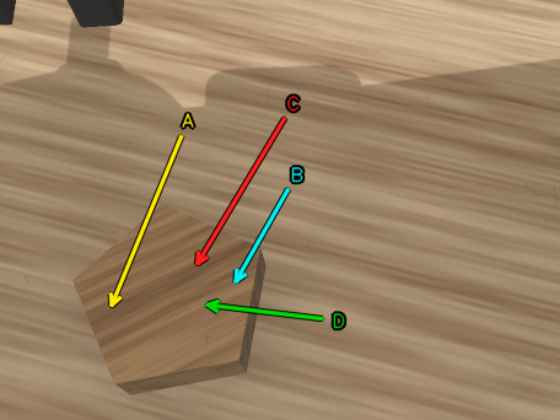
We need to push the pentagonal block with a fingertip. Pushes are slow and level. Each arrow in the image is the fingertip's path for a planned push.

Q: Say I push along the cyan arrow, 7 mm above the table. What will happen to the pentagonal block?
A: It slides, and turns clockwise by about 30° (seen from above).
